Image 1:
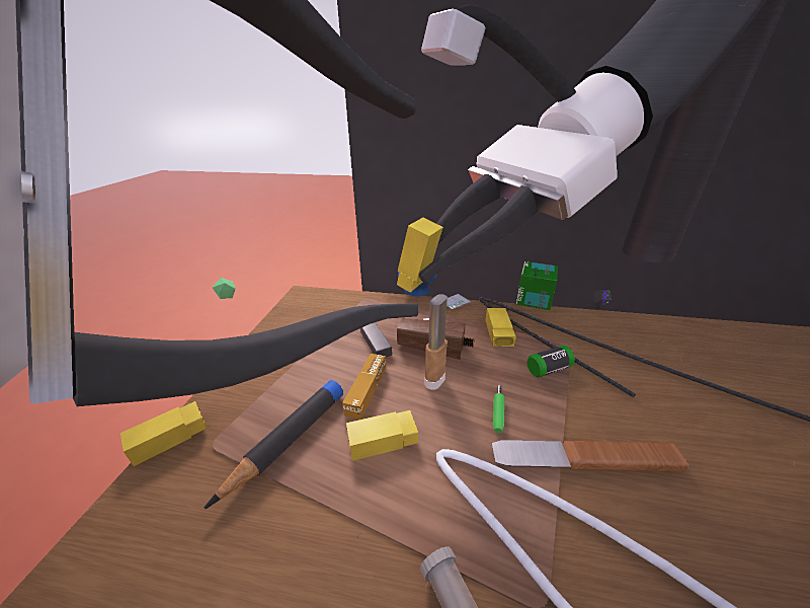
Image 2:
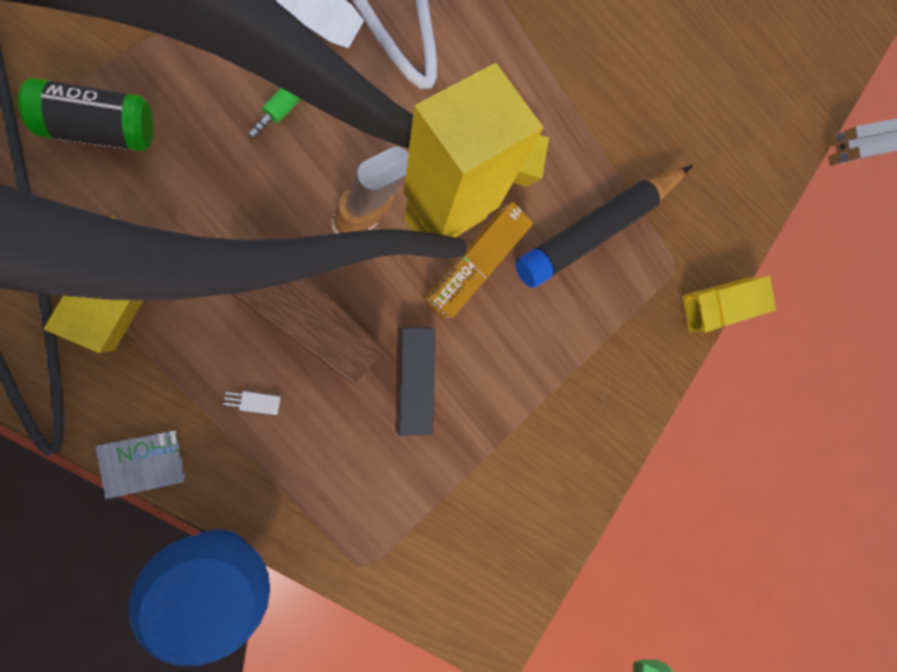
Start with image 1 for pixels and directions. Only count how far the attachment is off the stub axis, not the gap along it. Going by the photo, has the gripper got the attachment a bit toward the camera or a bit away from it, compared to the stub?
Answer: A bit away from the camera, 6.9 mm.

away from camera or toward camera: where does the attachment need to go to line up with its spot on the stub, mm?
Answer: toward camera, 6.9 mm

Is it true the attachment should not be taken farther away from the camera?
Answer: Yes

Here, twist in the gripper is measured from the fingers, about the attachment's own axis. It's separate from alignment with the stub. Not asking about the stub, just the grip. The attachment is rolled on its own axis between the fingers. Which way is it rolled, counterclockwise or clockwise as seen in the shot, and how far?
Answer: Counterclockwise, 32°

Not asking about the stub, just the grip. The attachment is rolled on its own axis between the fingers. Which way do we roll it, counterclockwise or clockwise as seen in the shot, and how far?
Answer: Clockwise, 32°

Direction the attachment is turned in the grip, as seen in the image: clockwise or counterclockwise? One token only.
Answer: counterclockwise

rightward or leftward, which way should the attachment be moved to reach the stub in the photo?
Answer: rightward

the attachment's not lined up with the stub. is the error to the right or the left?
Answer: to the left

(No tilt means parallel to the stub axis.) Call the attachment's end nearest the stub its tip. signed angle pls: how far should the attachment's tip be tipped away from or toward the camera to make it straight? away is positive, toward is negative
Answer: -7°

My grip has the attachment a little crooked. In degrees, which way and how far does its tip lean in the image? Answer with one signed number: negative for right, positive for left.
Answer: 13°

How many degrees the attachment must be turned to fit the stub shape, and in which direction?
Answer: 2° clockwise

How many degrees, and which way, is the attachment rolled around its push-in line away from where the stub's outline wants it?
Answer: 2° counterclockwise.
